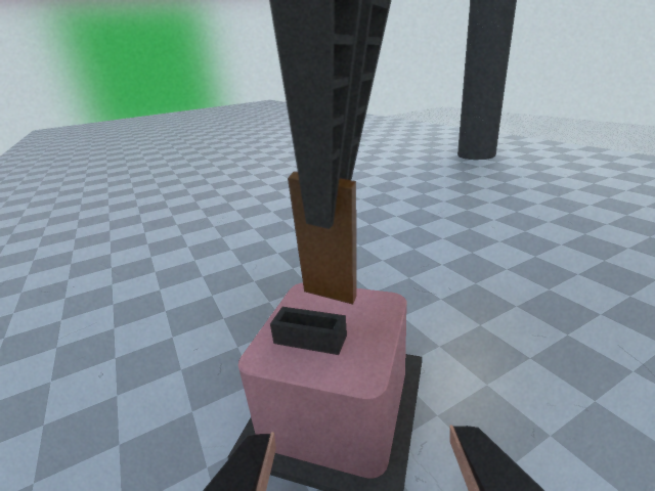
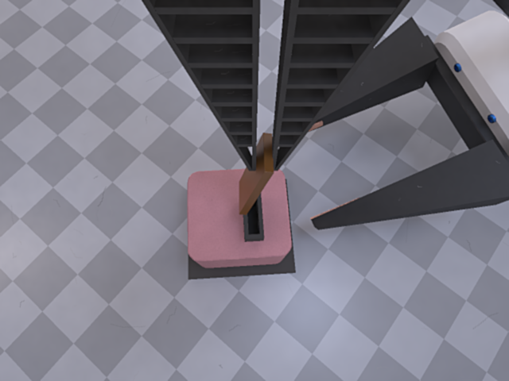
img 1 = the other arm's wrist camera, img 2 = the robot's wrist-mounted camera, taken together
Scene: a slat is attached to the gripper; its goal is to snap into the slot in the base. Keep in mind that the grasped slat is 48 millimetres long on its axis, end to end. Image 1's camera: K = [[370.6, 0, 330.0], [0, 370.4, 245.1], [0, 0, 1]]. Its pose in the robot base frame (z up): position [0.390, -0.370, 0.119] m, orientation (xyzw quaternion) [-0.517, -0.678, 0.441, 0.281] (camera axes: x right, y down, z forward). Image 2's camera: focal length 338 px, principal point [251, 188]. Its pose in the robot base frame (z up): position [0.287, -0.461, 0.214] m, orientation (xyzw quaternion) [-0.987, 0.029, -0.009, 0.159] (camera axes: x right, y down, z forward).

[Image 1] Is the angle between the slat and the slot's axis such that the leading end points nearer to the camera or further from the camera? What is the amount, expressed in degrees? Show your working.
If it were straight, the slat would be seen about 56° from end-on
It's seen about 40° from end-on
Its top leans 56 - 40 = 16° nearer to the camera, so its leading end points further from the camera
=> 16° further
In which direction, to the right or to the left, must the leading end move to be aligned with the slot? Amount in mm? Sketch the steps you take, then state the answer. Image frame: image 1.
Leading end at [330, 294], slot at [307, 319]
Gap along the axis ≈ 8.5 mm
Pushed straight in, it lands at [331, 313]
Its miss has a component of 24.4 px to the right
Scale that way ≈ 2.74 px/mm
Offset = 24.4 / 2.74 = 8.9 mm
=> 8.9 mm left
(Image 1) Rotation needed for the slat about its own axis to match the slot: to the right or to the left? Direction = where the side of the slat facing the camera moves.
Right
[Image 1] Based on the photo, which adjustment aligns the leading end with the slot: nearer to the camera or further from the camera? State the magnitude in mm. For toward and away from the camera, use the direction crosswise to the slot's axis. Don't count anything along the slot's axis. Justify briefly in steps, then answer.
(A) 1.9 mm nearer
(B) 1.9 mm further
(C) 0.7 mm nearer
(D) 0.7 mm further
Image 1: leading end at [330, 294], slot at [307, 319]
Image 2: leading end at [242, 198], slot at [252, 215]
Let g be the gap along the axis, d the offset away from image 1's camera, and s the offset to the right in image 1
s ≈ 8.9 mm
In image 1 it looks 7.6 mm out along the axis: 0.79 g + 0.61 d - 0.03 s = 7.6
In image 2 it looks -6.1 mm across the axis (right is positive): -0.86 d - 0.5 s = -6.1
Solving: g = 8.5 mm, d = 1.9 mm
=> A
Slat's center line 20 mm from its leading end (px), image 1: [327, 254]
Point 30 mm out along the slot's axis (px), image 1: [298, 246]
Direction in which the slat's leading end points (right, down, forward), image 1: [0.05, 0.74, 0.67]
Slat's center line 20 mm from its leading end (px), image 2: [251, 182]
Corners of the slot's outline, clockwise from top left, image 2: [246, 197], [257, 196], [259, 233], [248, 234]
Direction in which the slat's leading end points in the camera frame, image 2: [-0.24, 0.41, 0.88]
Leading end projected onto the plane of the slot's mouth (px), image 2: [242, 202]
